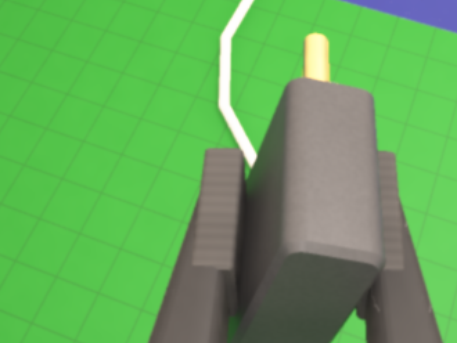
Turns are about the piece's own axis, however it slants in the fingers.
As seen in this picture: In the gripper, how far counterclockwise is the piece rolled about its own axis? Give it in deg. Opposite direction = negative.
-16
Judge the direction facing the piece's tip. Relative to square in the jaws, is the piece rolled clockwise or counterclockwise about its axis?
Counterclockwise
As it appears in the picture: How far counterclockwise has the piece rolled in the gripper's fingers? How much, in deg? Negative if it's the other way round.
-16
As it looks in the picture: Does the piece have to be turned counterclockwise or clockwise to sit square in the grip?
Counterclockwise
